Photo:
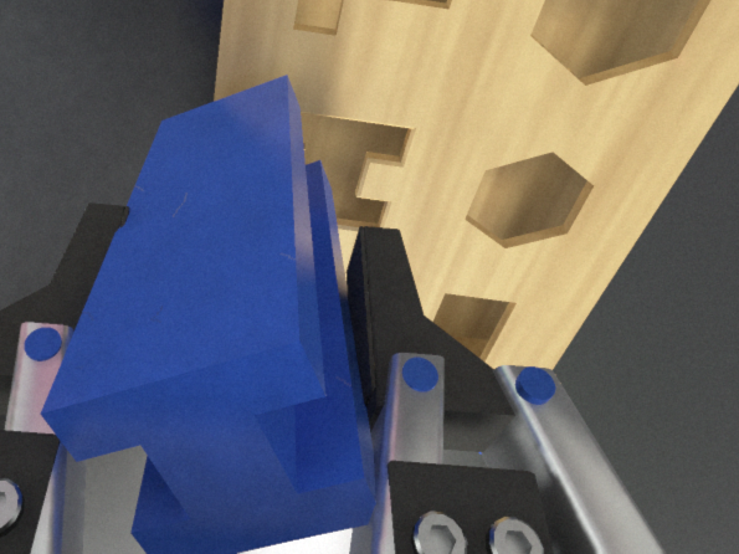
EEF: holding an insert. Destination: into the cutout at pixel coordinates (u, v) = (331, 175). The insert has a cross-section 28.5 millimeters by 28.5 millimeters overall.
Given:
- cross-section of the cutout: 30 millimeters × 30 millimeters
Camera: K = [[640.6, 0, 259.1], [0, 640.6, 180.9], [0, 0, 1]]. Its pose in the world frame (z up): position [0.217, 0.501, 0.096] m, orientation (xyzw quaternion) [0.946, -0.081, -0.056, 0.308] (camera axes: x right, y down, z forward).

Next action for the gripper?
Swing the insert's back end 9° away from the camera, pivoting on its tip. Roll it 29° clockwise, as seen from its back end. Shift the insert 19 mm right and 9 mm away from the camera. Then push it straight in.
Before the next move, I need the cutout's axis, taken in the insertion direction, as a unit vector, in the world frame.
[0.00, 0.00, -1.00]
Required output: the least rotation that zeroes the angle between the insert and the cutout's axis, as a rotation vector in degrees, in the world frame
[8, -3, 0]
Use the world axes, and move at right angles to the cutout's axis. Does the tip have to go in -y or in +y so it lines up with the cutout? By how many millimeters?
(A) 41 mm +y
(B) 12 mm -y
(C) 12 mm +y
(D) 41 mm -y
B
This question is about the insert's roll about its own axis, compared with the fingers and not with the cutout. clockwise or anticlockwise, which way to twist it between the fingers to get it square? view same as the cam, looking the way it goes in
clockwise
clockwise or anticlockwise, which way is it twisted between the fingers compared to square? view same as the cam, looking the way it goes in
anticlockwise
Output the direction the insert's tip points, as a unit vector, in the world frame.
[-0.06, -0.14, -0.99]
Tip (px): (248, 155)
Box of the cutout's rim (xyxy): [260, 112, 408, 231]
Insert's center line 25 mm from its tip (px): (243, 214)
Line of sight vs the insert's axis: 26°
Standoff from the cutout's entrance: 6 mm
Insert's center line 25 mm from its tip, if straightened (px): (239, 230)
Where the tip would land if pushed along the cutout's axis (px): (250, 141)
